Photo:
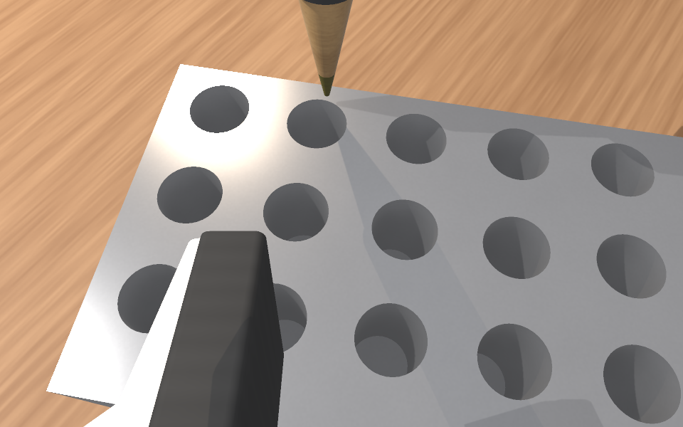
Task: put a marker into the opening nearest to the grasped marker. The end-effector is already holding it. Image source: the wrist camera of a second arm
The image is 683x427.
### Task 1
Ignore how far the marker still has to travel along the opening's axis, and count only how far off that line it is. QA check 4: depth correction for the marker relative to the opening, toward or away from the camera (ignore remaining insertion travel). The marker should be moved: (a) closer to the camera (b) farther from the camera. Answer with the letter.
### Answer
a
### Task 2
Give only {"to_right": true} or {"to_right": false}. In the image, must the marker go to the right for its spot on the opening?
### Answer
{"to_right": false}
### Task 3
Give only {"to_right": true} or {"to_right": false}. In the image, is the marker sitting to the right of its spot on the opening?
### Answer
{"to_right": true}
